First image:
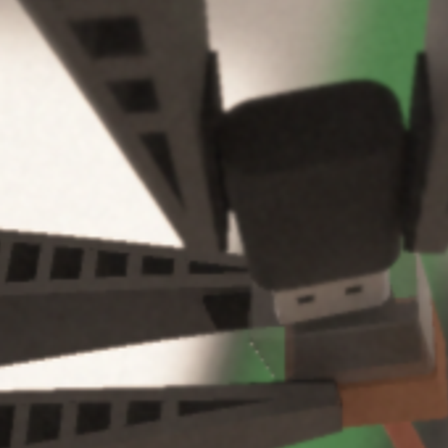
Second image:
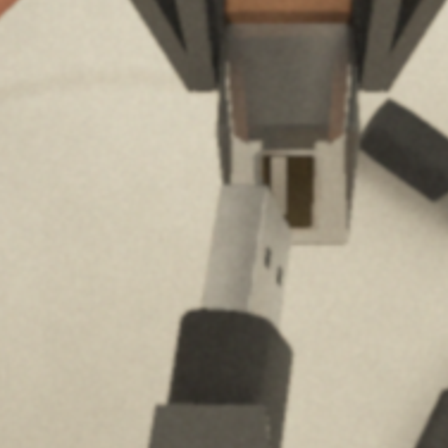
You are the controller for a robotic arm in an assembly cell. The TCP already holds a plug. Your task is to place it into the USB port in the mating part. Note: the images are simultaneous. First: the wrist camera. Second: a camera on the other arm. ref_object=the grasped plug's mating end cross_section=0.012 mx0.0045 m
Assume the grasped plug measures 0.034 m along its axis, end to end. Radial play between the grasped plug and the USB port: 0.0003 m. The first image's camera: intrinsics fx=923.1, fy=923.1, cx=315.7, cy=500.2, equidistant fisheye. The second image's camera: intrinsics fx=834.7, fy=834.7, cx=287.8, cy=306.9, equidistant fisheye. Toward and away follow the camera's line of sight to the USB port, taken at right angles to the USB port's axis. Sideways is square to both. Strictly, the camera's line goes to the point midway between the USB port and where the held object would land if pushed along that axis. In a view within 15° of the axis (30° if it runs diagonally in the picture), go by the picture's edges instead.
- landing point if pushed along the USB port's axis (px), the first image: (331, 305)
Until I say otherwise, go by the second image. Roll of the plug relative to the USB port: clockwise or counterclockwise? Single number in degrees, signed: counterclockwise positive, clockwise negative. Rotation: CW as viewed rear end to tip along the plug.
+10
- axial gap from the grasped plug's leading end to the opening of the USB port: 2 mm
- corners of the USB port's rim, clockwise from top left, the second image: (260, 154), (316, 154), (312, 228), (263, 228)
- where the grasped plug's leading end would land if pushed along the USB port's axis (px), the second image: (258, 194)
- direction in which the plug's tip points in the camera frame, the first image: [0.05, 0.21, 0.98]
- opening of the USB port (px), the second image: (288, 193)
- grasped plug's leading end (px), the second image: (258, 209)
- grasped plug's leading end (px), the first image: (328, 298)
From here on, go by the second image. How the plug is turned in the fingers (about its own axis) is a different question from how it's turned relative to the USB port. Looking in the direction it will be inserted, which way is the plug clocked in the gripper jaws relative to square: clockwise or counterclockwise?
Counterclockwise
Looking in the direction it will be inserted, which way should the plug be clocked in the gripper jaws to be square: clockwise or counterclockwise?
Clockwise
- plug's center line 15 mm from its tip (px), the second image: (236, 362)
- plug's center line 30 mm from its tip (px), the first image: (313, 153)
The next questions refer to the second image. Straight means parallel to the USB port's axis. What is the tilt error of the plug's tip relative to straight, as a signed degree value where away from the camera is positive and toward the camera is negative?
-12°
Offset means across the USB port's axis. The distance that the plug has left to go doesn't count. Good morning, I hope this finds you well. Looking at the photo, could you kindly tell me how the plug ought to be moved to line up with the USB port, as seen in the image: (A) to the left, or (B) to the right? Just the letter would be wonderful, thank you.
B
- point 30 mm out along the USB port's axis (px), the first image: (250, 118)
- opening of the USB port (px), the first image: (331, 285)
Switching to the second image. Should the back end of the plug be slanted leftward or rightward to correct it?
It should be slanted rightward.
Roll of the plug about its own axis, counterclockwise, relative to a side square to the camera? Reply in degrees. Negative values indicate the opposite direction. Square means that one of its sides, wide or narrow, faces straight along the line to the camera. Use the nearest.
+16
